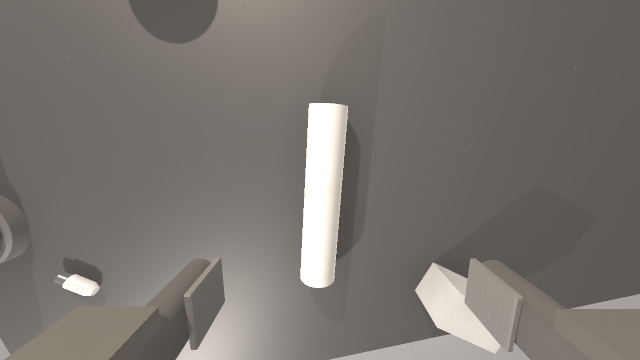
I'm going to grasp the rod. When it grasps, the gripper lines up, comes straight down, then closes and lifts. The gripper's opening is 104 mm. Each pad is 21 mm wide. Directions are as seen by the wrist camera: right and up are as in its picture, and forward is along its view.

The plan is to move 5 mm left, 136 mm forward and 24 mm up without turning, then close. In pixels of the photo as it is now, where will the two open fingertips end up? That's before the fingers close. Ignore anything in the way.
(273, 198) and (376, 198)

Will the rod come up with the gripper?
No

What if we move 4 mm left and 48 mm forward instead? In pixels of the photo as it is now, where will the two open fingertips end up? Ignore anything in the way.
(249, 247) and (412, 247)

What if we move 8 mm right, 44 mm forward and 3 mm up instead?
(266, 244) and (434, 245)

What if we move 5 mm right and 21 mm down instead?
(235, 328) and (477, 329)
